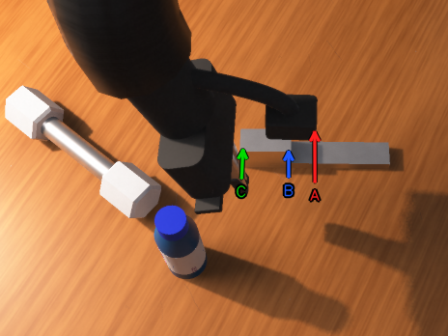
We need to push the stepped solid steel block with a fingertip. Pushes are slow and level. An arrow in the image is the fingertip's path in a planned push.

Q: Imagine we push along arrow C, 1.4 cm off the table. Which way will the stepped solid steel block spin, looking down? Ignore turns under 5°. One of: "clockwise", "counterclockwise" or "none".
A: clockwise

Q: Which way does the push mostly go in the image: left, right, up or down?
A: up

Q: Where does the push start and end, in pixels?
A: From (241, 178) to (242, 150)
